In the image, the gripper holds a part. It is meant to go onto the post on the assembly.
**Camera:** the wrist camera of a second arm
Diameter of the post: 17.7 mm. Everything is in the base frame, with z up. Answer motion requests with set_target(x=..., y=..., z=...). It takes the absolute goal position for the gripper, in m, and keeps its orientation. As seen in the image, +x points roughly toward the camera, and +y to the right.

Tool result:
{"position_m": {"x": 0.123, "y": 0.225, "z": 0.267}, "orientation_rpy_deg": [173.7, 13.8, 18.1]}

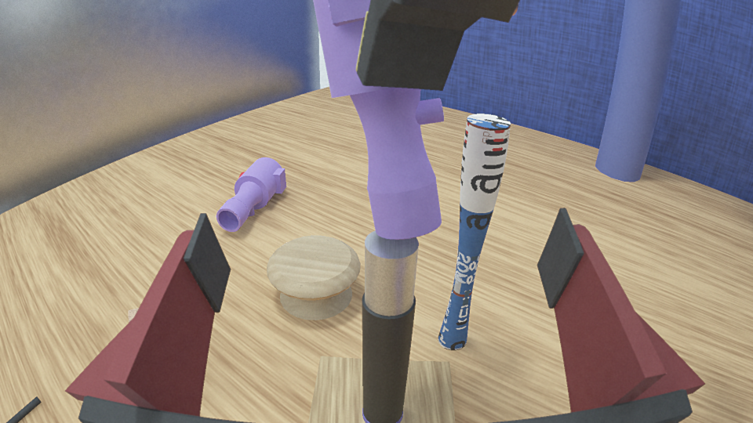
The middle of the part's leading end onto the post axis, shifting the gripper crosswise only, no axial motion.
set_target(x=0.128, y=0.220, z=0.267)
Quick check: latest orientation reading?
[173.7, 13.8, 18.1]
